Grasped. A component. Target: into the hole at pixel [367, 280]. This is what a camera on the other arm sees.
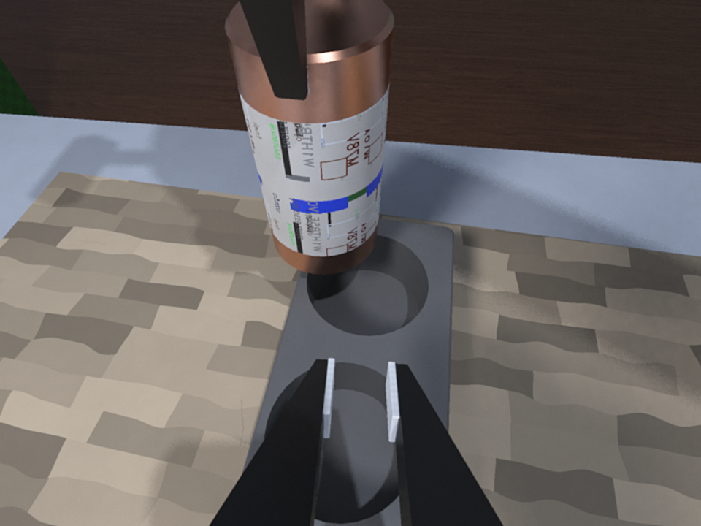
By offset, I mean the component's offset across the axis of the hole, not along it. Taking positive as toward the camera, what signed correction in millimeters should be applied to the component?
+30.0 mm
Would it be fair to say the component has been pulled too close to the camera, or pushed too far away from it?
pushed
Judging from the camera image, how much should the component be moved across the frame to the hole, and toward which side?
24.9 mm toward the right
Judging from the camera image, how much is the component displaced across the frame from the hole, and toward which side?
24.9 mm toward the left
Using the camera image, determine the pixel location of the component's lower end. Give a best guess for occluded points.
(325, 233)
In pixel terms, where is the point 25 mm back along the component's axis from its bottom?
(323, 205)
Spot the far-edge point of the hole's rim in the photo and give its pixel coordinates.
(365, 234)
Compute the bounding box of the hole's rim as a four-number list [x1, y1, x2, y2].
[306, 234, 428, 335]
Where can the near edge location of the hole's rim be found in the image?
(370, 335)
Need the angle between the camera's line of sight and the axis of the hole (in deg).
34
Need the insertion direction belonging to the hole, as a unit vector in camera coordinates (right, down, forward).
[0.01, 0.59, 0.80]
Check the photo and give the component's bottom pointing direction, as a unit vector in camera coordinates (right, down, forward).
[0.01, 0.59, 0.80]
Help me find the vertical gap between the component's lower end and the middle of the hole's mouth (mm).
7.5
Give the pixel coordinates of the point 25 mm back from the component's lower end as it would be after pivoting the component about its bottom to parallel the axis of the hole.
(323, 205)
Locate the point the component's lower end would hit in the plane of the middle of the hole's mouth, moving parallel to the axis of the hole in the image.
(325, 241)
